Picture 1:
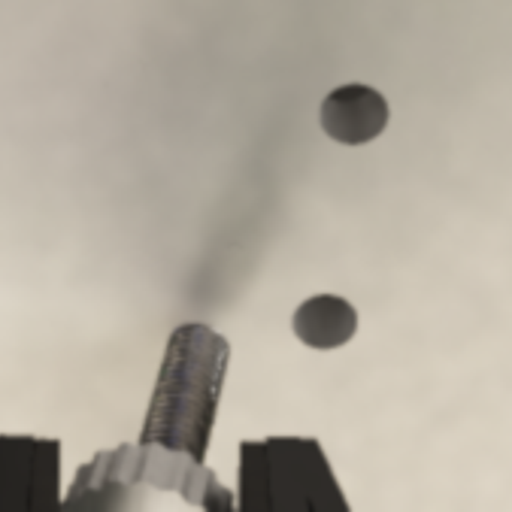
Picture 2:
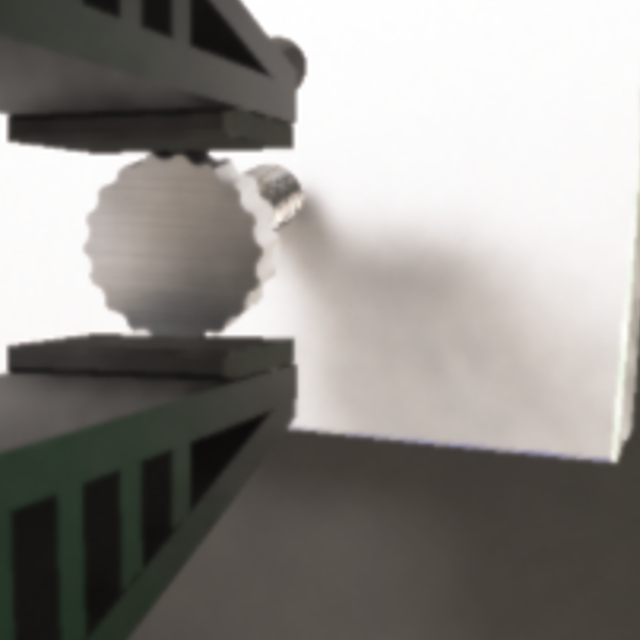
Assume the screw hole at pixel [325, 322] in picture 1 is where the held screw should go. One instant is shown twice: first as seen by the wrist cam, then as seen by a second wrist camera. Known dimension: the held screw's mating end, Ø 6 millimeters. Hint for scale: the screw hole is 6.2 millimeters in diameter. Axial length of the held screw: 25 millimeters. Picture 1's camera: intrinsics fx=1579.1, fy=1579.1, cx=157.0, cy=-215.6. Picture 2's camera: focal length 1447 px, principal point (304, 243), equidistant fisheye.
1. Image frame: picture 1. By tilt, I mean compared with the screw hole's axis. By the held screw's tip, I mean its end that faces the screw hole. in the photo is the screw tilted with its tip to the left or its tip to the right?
right
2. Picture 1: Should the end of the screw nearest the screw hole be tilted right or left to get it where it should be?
left
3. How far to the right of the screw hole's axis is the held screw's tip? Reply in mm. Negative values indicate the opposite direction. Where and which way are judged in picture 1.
-11.8
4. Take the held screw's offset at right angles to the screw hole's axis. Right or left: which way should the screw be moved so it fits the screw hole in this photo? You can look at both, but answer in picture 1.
right
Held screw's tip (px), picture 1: (199, 346)
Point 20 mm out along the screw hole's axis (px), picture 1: (348, 480)
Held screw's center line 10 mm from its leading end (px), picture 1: (179, 420)
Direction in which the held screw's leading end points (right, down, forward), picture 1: [0.20, -0.32, 0.93]
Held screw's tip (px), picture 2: (272, 194)
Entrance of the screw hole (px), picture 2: (275, 68)
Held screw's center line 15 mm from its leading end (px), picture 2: (216, 224)
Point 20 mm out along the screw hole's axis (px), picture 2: (200, 39)
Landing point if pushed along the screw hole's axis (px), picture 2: (281, 195)
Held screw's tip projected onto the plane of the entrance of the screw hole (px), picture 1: (199, 326)
